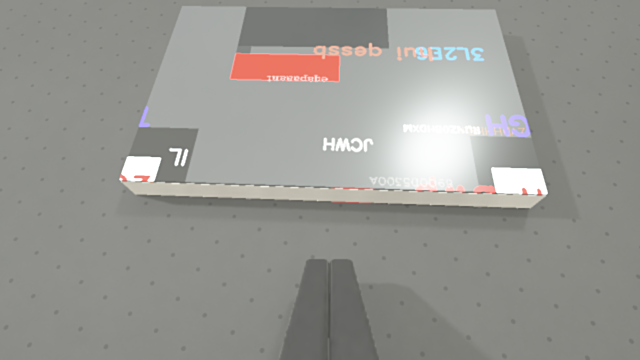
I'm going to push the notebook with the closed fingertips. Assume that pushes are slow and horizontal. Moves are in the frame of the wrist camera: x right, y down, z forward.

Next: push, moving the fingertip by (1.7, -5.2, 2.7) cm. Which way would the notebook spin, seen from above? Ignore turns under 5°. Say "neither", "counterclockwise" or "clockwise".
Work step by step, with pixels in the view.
The push goes from (329, 279) to (373, 120).
In the view, it goes mostly up.
The center of mass is at (332, 94).
The push's line passes right of the center of mass.
Pushing up, right of the center of mass, turns it counterclockwise.
Answer: counterclockwise

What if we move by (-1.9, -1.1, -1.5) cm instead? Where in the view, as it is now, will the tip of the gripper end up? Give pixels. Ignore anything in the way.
(257, 254)

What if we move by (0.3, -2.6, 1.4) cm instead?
(336, 191)

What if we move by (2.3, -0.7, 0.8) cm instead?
(401, 250)

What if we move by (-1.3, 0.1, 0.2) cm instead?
(286, 280)

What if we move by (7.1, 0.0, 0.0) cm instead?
(569, 279)

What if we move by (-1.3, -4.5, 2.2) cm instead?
(290, 137)
